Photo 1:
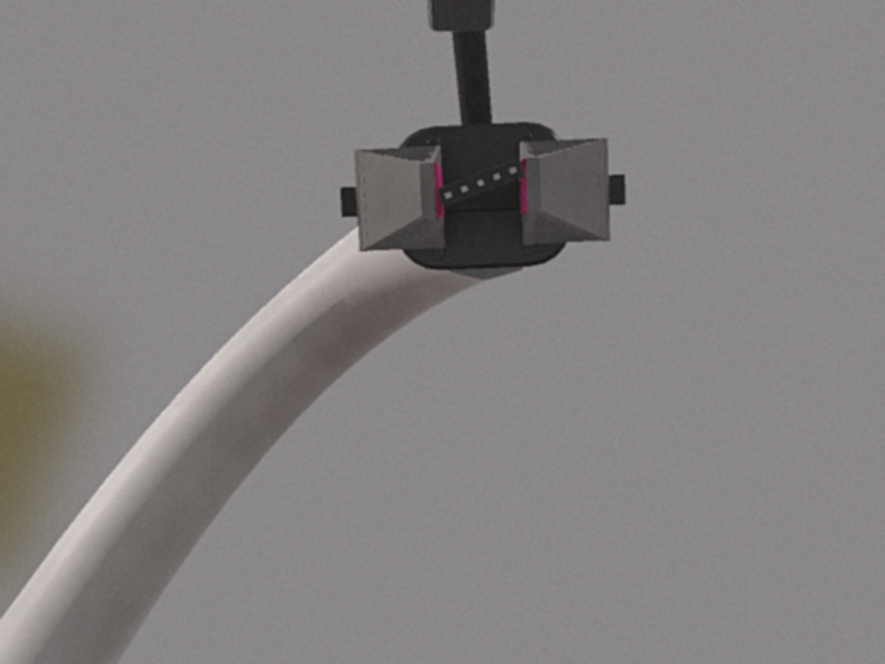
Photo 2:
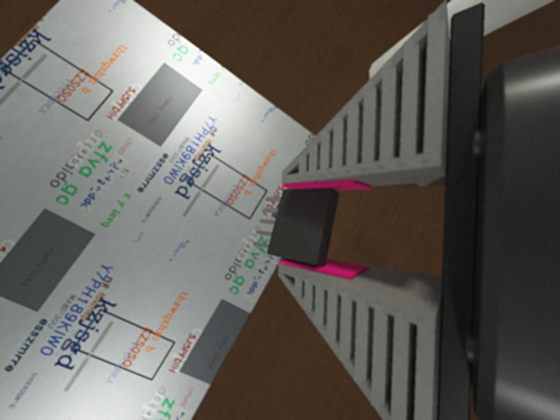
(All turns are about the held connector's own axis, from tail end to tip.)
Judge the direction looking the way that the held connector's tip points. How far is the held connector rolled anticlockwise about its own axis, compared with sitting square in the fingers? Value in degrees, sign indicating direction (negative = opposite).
-18
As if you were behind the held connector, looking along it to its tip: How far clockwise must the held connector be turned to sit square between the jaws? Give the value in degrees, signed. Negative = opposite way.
-18
